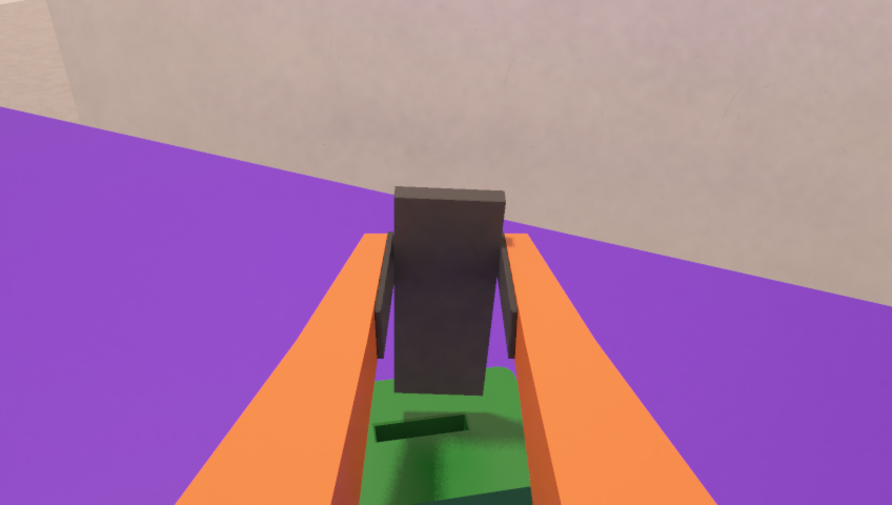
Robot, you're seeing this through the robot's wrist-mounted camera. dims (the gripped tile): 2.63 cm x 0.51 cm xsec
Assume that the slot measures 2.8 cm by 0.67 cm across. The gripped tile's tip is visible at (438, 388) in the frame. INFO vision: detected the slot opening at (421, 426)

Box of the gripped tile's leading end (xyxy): [393, 380, 482, 396]
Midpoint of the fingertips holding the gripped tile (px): (446, 252)
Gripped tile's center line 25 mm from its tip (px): (442, 326)
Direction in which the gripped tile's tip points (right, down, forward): [-0.05, 0.80, 0.60]
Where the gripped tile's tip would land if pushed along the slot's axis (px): (438, 417)
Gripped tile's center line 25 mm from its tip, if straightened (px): (439, 320)
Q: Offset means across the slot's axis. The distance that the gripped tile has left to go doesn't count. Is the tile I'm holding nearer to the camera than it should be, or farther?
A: It's farther than it should be.
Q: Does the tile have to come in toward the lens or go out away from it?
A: in
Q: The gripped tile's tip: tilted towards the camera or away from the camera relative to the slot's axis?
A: Away
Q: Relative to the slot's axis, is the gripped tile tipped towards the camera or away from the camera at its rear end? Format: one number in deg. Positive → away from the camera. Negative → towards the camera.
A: -6
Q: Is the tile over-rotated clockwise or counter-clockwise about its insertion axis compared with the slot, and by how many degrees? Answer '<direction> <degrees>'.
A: clockwise 11
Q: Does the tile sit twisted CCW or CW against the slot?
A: It sits twisted 11° CW.
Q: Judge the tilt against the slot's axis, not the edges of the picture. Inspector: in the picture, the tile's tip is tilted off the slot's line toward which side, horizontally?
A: Left
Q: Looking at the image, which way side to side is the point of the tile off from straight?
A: Left
